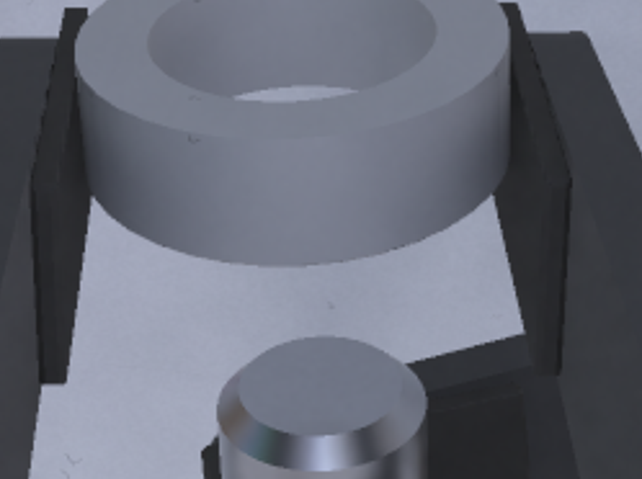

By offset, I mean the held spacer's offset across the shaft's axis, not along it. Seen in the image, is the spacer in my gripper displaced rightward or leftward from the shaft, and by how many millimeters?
Leftward, 1 mm
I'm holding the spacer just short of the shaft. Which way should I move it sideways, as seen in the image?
Right.
